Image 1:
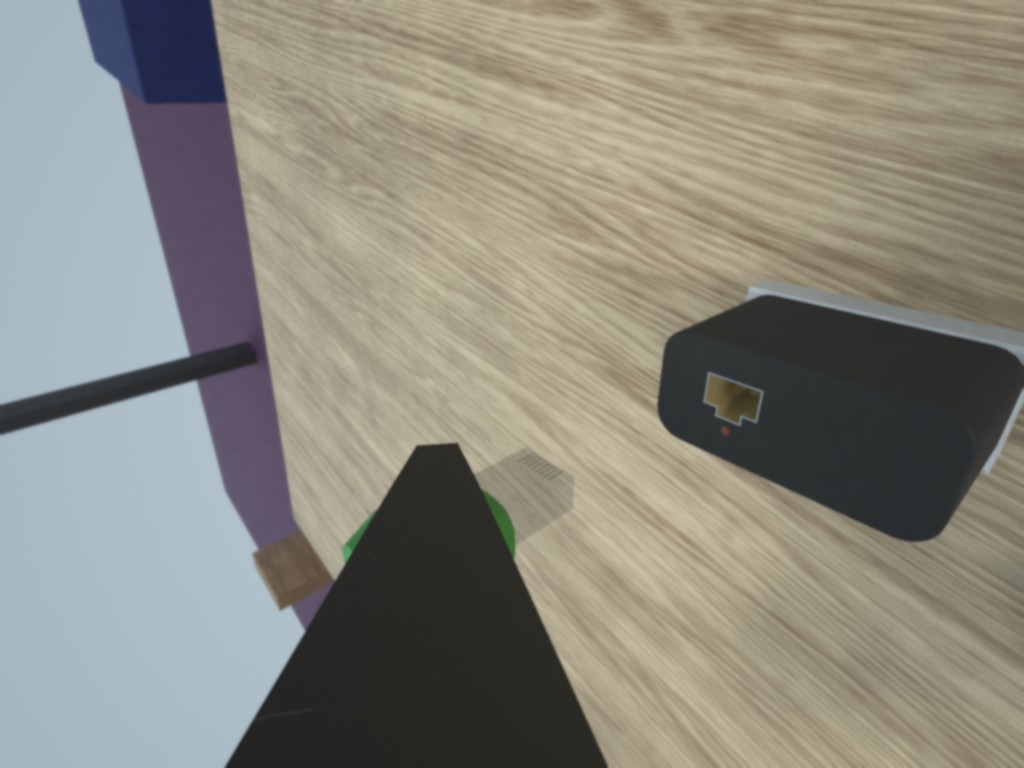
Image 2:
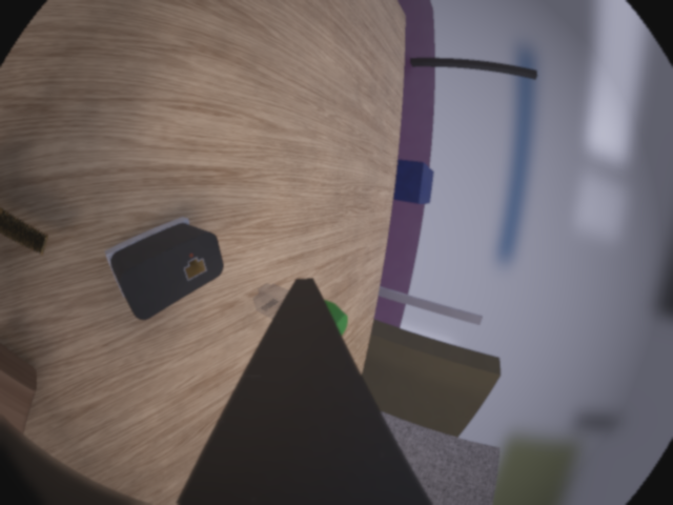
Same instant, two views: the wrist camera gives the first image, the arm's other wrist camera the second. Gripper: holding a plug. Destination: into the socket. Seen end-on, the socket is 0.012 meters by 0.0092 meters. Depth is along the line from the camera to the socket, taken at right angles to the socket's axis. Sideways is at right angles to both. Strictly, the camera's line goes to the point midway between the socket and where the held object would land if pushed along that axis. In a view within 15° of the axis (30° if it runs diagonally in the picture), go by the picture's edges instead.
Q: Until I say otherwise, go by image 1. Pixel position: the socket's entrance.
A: (732, 396)
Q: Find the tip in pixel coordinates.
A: (549, 476)
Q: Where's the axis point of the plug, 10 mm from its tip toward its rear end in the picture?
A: (505, 501)
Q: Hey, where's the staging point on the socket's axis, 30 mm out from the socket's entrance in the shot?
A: (648, 448)
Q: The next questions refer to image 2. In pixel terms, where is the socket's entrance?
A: (195, 269)
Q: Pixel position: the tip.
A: (264, 296)
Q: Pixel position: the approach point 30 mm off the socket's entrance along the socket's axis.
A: (225, 288)
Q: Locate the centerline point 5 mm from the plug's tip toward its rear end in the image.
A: (273, 300)
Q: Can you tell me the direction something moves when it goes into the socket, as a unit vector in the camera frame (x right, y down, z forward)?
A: [-0.85, -0.23, 0.47]
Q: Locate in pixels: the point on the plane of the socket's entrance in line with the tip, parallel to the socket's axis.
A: (204, 264)
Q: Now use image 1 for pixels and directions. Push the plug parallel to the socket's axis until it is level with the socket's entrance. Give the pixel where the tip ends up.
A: (706, 386)
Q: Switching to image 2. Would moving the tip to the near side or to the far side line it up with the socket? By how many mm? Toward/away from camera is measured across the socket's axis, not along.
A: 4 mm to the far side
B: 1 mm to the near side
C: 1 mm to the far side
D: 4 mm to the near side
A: D
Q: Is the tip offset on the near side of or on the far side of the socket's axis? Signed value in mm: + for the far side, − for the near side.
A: 4
